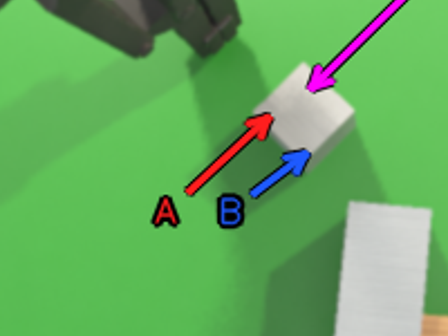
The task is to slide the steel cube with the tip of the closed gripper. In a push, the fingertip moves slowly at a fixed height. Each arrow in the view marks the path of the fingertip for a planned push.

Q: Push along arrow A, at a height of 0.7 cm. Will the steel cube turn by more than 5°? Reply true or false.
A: true
